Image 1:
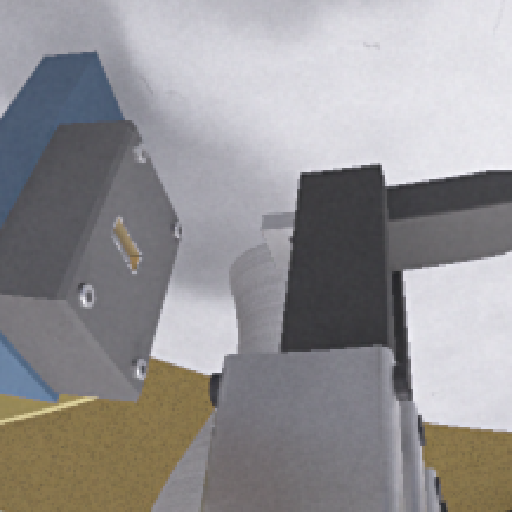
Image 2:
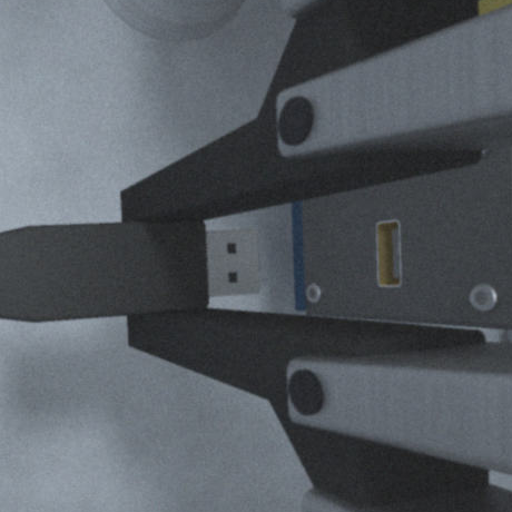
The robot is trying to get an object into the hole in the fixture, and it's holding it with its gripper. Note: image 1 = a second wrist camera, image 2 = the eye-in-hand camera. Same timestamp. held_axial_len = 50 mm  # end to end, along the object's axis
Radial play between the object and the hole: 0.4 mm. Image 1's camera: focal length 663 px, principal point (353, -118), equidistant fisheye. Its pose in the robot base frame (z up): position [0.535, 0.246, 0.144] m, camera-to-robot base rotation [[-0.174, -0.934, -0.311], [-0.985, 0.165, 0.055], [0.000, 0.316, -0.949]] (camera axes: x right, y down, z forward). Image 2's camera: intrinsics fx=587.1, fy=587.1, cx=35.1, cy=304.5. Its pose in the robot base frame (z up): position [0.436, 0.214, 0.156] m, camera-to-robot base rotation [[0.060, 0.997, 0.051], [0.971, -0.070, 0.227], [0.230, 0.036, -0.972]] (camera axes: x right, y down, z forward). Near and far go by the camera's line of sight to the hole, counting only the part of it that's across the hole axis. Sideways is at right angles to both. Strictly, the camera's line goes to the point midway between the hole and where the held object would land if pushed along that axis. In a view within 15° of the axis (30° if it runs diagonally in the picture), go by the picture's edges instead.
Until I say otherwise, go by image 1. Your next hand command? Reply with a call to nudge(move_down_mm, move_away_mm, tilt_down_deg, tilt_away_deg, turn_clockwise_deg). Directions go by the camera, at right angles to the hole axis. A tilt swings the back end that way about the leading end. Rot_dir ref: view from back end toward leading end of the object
nudge(-0.1, 0.0, 0, 0, 0)
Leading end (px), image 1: (269, 241)
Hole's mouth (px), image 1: (126, 245)
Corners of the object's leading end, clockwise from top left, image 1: (262, 213), (277, 251), (275, 268), (260, 230)
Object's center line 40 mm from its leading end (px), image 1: (475, 217)
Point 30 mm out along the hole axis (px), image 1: (264, 241)
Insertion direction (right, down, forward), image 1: [-0.98, 0.17, 0.05]
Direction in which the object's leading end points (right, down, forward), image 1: [-0.99, 0.16, 0.05]
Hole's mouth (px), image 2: (388, 254)
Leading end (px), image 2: (252, 261)
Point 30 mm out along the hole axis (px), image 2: (256, 261)
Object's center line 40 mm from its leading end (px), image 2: (48, 273)
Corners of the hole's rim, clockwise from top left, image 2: (377, 223), (398, 221), (400, 285), (379, 285)
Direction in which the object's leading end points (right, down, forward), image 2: [0.97, -0.07, 0.23]
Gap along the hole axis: 31 mm
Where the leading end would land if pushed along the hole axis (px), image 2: (389, 253)
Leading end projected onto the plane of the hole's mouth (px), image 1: (126, 246)
